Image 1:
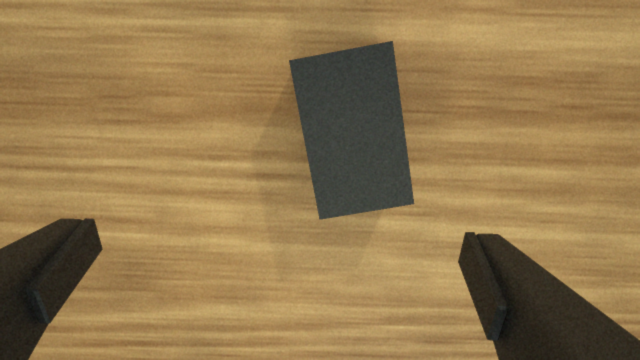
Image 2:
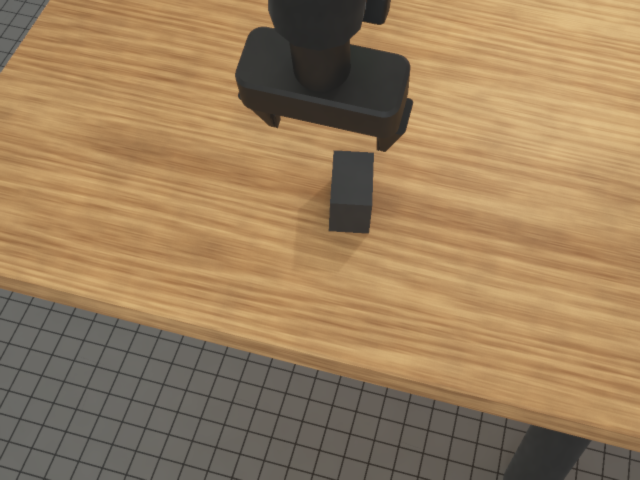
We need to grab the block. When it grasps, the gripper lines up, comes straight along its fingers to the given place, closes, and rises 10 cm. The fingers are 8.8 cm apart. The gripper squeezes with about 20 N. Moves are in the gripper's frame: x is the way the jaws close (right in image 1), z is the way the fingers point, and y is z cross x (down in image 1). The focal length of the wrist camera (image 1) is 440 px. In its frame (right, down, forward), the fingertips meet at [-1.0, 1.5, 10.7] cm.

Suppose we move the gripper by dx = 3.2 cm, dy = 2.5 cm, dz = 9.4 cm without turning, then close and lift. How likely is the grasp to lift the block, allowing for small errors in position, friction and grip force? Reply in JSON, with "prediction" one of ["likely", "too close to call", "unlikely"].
{"prediction": "likely"}

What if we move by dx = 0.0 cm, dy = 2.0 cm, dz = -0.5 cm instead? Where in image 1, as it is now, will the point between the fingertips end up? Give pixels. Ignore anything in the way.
[279, 313]

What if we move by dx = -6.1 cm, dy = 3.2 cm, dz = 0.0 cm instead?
[64, 323]
